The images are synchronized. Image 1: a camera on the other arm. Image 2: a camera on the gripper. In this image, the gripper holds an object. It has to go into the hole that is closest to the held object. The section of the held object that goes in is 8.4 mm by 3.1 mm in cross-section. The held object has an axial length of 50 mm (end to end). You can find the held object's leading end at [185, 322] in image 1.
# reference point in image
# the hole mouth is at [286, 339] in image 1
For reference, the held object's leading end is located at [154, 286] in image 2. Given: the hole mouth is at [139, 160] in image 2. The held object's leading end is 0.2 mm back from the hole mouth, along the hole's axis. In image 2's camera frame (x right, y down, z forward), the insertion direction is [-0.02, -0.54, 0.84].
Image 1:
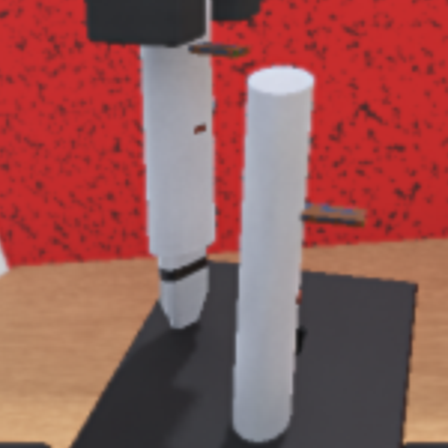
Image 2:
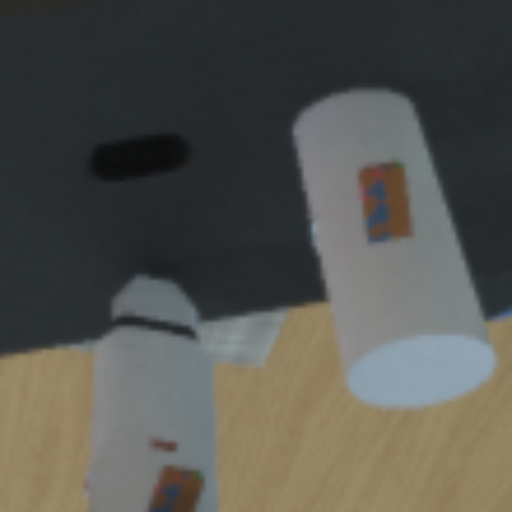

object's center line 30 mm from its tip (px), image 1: [178, 99]
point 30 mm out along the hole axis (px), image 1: [300, 117]
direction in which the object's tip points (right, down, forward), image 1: [0.01, 0.92, 0.39]
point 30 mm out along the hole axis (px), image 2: [147, 344]
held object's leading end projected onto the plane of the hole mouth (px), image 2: [154, 284]
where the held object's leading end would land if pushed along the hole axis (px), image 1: [185, 324]
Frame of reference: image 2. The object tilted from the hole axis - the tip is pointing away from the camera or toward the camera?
toward
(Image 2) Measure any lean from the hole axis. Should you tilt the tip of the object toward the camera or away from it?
away
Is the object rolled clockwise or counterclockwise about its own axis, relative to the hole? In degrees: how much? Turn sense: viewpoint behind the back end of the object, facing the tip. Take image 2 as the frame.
clockwise, 24 degrees
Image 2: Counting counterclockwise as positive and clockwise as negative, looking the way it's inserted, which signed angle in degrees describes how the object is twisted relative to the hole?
-24°
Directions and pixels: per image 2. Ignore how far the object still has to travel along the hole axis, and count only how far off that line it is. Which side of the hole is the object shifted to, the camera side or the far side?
The far side, 14 mm.
